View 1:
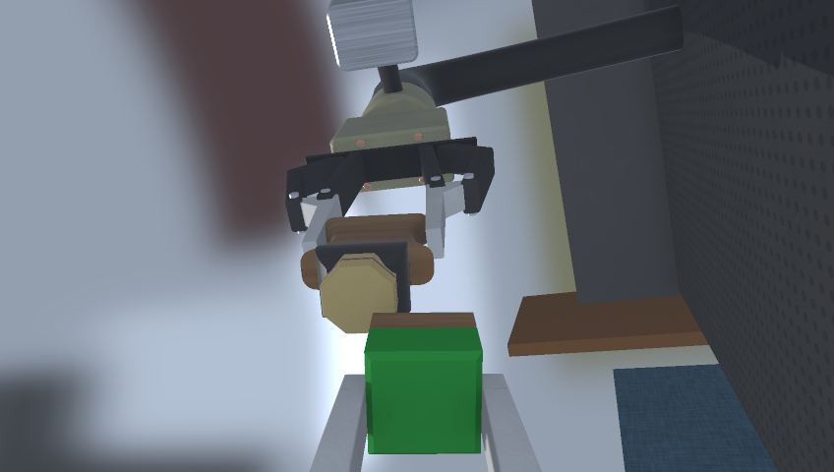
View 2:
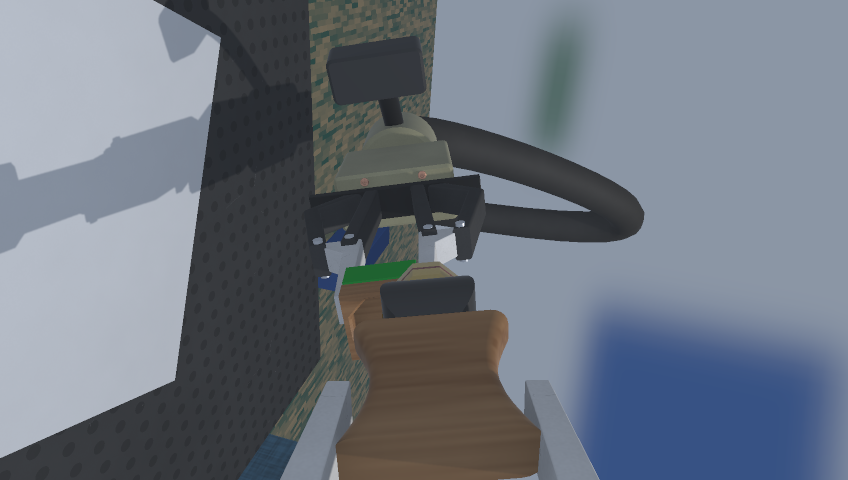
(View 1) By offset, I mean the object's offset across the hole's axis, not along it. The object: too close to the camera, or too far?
Too close
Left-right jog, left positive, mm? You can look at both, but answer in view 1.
-19.9 mm
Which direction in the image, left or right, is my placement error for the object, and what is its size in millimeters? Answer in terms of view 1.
Left, 19.9 mm
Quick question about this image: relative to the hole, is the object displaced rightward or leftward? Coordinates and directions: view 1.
It's displaced leftward.
